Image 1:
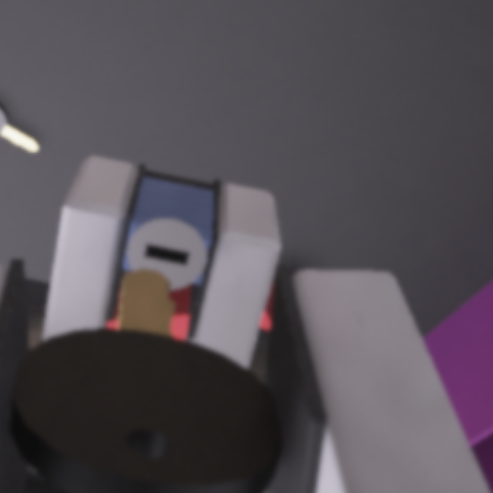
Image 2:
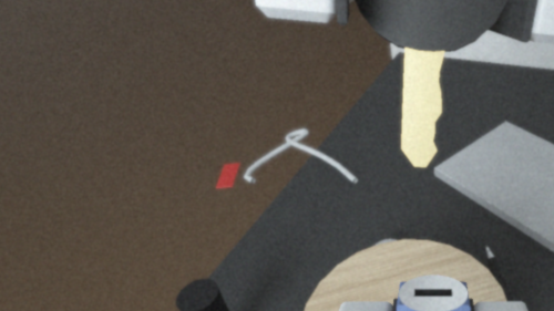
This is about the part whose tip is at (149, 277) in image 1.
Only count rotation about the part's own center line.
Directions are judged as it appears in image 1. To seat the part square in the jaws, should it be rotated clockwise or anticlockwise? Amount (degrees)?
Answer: 9.1° anticlockwise

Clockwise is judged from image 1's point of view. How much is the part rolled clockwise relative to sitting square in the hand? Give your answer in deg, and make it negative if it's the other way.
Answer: 9.1

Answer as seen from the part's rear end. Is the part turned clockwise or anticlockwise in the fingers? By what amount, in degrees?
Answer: 9.1° clockwise
